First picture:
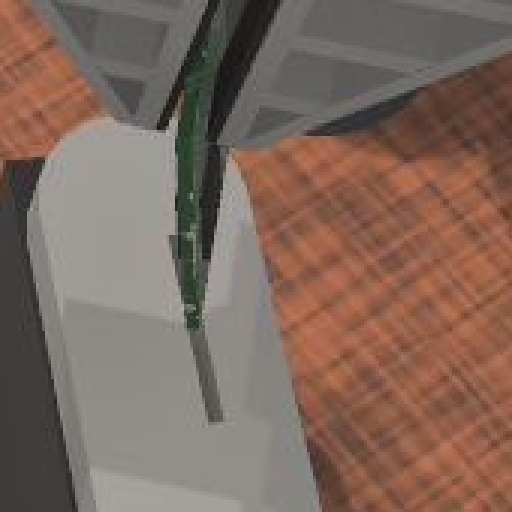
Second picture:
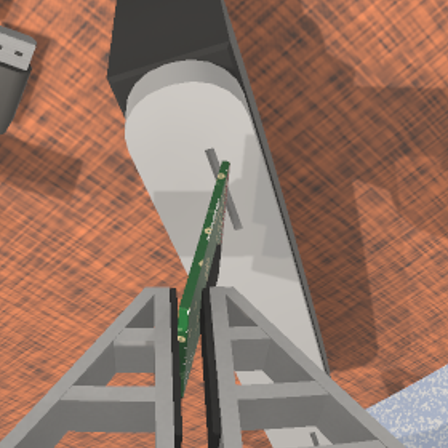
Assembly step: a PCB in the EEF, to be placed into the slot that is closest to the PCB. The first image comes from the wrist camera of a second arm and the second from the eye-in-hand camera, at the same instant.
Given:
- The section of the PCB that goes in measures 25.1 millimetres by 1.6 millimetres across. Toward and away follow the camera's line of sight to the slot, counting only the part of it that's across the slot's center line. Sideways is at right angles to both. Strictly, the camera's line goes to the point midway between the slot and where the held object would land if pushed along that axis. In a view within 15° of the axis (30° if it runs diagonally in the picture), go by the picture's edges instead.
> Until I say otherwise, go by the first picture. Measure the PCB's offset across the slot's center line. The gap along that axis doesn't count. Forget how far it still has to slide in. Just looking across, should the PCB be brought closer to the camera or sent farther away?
closer
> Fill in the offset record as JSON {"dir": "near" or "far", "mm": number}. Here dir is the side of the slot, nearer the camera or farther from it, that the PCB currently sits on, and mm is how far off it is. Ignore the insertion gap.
{"dir": "far", "mm": 4.6}
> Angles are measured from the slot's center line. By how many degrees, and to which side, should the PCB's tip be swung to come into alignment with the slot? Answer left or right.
15 degrees, left
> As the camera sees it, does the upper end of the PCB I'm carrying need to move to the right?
Yes
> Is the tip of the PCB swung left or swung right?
It's swung right.
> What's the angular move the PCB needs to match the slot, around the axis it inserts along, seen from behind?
20 degrees counterclockwise
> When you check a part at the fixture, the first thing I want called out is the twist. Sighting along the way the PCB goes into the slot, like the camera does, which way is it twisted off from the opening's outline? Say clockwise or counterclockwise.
clockwise
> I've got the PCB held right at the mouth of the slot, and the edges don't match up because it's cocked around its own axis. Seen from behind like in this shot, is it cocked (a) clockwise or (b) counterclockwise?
a
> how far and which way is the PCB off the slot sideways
3.5 mm left
